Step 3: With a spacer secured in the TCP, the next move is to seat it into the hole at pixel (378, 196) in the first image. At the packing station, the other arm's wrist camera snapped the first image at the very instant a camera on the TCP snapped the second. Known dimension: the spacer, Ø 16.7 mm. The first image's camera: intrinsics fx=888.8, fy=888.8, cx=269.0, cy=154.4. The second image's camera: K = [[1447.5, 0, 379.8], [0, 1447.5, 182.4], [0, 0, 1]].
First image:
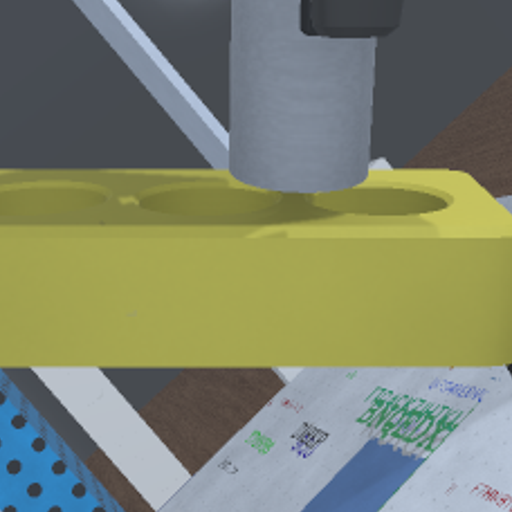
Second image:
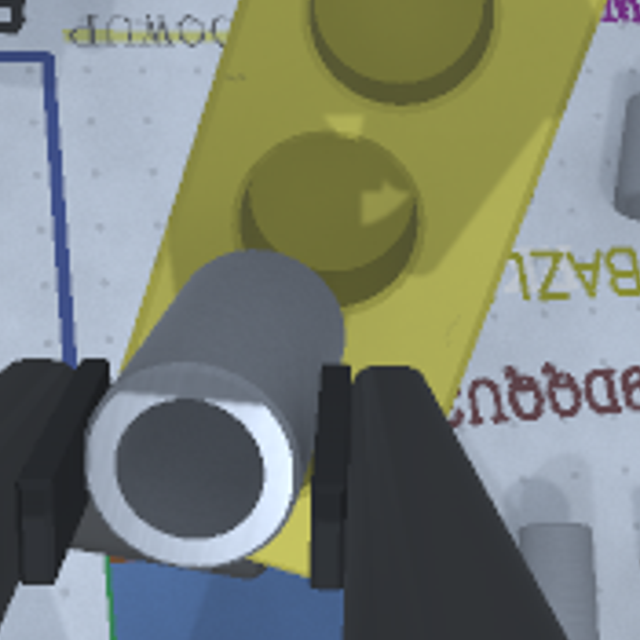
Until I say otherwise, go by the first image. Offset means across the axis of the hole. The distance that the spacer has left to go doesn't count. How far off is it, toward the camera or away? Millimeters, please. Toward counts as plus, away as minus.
+4.0 mm
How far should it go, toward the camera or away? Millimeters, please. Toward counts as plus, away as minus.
-4.0 mm
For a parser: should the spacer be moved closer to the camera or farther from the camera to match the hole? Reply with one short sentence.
It should be moved farther from the camera.
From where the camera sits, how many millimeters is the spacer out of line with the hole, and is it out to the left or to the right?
9.8 mm, to the left
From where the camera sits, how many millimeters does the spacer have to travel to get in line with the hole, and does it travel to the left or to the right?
9.8 mm, to the right
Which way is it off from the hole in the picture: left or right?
Left
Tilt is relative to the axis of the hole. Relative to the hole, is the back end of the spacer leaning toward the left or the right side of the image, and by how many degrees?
Toward the right side, 2 degrees
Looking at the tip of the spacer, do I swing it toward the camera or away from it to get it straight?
Toward
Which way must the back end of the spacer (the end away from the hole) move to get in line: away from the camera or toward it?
Away from the camera
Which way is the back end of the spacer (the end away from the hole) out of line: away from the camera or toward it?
Toward it
